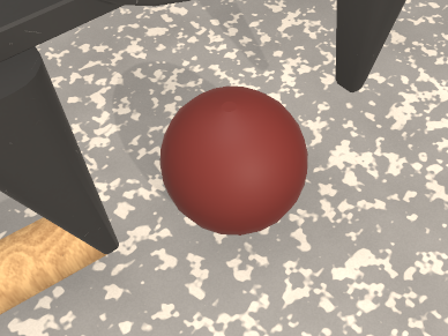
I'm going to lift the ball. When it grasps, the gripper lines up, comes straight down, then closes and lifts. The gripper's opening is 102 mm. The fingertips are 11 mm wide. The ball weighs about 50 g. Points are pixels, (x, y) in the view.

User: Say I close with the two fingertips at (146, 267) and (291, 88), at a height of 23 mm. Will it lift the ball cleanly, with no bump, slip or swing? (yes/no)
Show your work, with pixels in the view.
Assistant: Way in: clear.
The fingers overlap it by 32 mm from their tips.
Width at the pads: 54 mm
Once gripped, the pads press on it head-on.
Weight: about 50 g
Center of mass: (234, 162), 3 mm horizontally from the middle of where it's gripped
The pads can hold that.
Answer: yes
